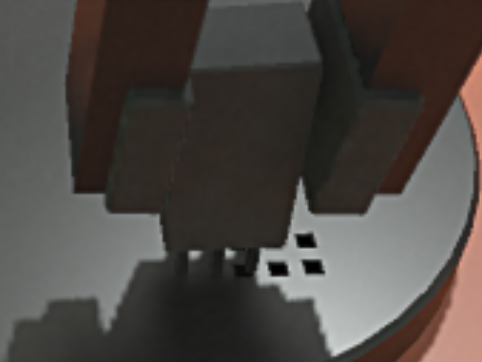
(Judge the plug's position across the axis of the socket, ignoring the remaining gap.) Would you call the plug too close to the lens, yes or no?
Yes
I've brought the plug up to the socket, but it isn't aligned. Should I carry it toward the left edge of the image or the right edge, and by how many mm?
The right edge, 6 mm
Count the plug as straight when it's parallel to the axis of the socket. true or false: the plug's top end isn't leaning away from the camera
true
